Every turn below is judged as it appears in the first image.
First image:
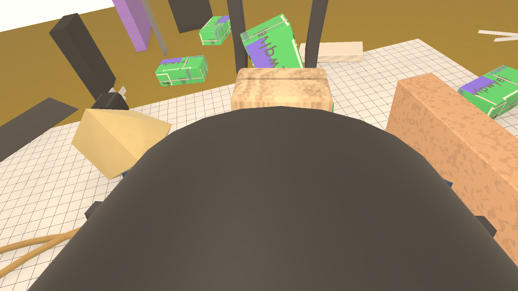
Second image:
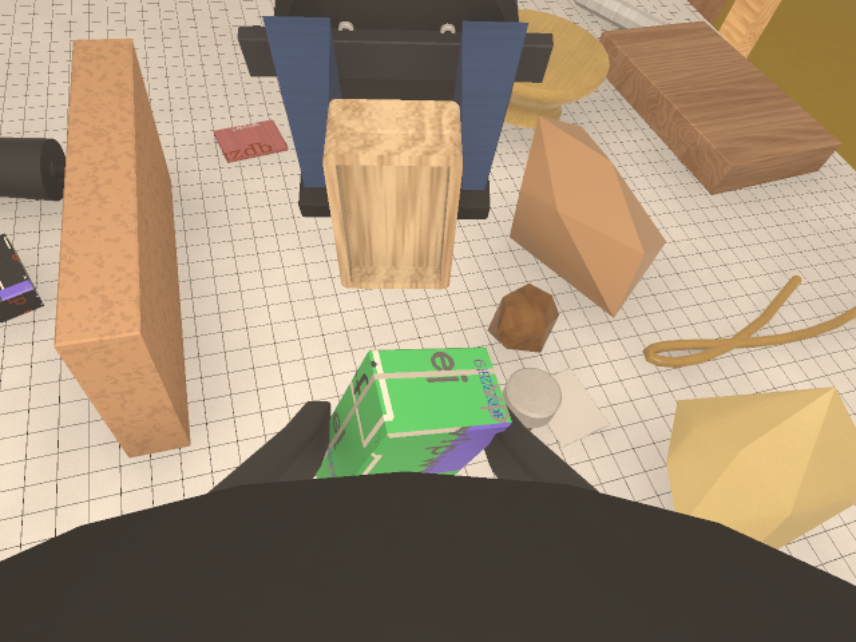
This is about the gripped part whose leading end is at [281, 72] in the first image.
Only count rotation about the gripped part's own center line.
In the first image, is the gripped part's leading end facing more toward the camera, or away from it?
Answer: toward
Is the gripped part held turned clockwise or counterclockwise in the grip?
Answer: counterclockwise
